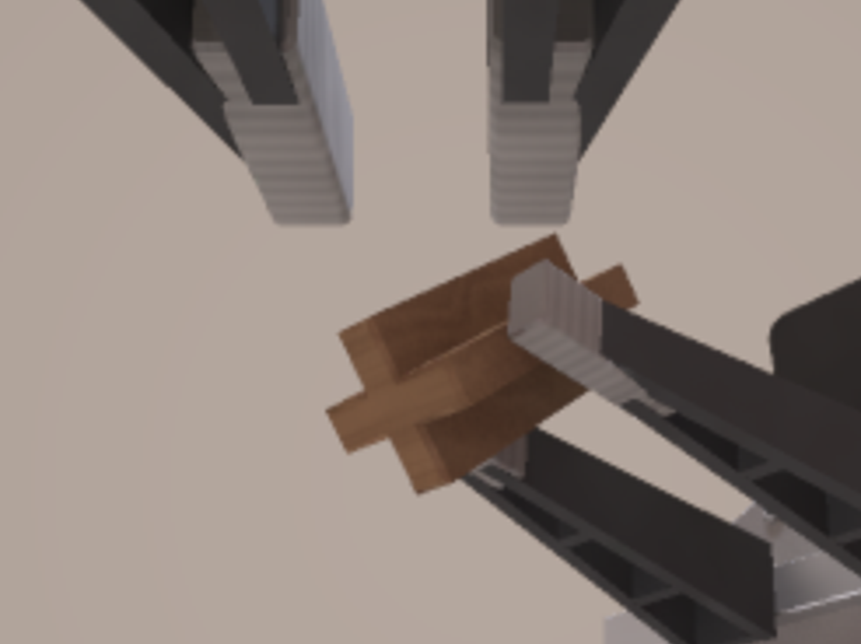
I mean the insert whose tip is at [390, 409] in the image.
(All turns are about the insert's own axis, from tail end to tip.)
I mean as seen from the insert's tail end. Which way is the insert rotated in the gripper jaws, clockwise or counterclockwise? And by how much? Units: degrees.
counterclockwise, 4.2 degrees
